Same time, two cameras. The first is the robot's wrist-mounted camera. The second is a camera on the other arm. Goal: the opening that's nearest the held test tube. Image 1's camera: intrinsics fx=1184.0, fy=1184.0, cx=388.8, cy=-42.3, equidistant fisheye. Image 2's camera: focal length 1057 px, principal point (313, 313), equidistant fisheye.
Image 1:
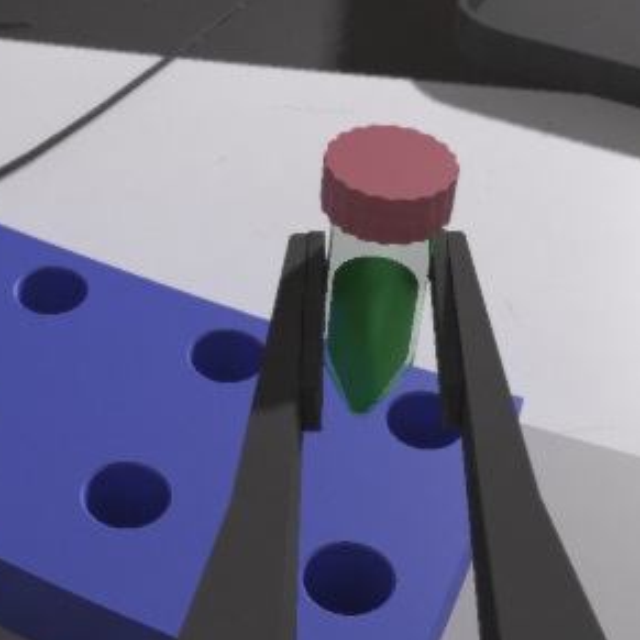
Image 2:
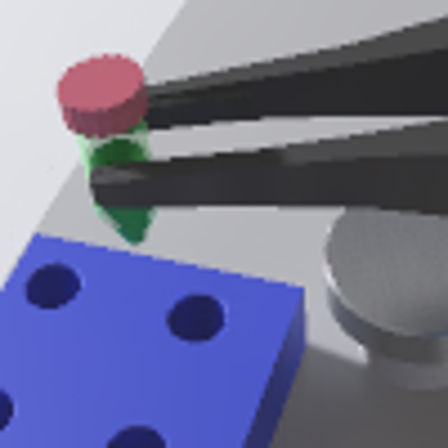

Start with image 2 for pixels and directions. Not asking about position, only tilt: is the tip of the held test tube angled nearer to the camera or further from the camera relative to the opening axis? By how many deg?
1° nearer
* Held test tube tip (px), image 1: (358, 410)
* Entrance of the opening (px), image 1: (348, 578)
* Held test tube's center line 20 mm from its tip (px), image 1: (372, 306)
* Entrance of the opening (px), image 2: (197, 317)
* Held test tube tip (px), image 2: (137, 241)
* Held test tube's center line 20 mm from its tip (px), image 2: (121, 173)
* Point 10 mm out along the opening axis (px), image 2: (192, 289)
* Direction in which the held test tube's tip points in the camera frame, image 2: [0.04, 0.62, 0.78]
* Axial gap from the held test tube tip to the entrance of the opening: 28.3 mm
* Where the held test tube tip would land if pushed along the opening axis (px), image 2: (157, 322)
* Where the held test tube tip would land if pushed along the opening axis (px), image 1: (344, 531)
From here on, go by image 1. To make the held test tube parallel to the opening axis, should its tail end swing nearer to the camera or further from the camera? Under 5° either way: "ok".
ok
